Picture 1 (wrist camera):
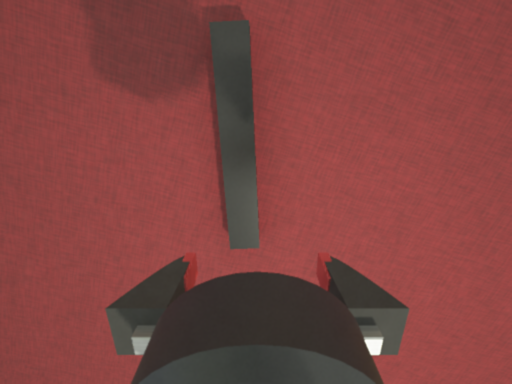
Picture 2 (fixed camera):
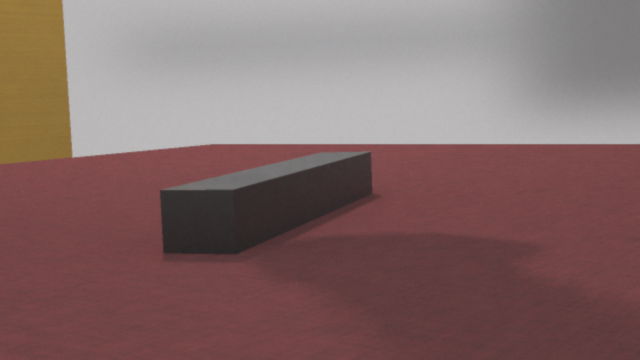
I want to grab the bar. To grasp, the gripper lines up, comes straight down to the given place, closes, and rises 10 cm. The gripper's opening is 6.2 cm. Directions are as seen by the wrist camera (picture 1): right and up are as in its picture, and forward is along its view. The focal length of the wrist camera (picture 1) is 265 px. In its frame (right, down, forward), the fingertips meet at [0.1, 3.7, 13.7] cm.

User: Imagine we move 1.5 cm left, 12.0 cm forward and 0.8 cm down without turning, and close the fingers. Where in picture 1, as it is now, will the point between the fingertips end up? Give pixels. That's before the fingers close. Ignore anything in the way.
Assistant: [241, 238]

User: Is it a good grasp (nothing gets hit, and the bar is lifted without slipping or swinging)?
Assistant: No
